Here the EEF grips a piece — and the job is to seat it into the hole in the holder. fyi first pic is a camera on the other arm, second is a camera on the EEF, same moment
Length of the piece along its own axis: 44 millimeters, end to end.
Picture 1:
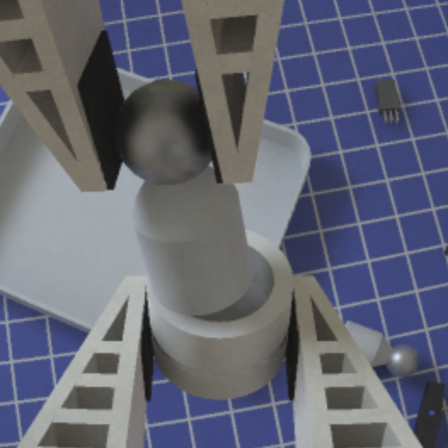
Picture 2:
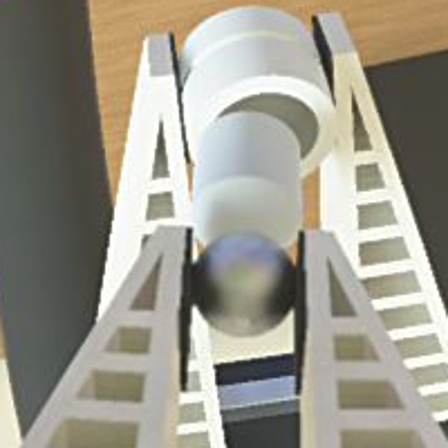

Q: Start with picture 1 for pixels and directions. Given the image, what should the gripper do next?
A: Swing the piece's tail end 9° to the right and 5° nearer to the camera, pivoting on its leading end. Move the piece 3 mm to the right and 2 mm further from the camera. Then slide it straight in.
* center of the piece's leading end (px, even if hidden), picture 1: [202, 279]
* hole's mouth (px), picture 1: [219, 278]
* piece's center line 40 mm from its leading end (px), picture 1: [161, 106]
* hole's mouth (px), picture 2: [263, 135]
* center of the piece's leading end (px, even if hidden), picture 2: [248, 152]
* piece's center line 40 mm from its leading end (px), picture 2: [243, 307]
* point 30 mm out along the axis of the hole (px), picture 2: [290, 253]
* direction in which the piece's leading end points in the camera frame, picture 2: [-0.01, -0.52, 0.86]
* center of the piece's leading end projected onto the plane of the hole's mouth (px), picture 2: [246, 145]
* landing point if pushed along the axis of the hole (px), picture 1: [202, 285]
